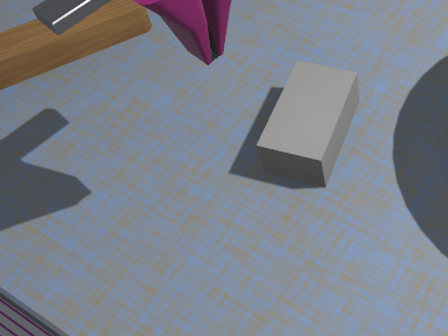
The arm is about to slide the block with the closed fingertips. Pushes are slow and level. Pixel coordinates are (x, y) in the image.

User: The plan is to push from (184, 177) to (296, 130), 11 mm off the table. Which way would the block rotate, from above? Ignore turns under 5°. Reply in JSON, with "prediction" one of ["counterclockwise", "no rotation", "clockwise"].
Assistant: {"prediction": "counterclockwise"}
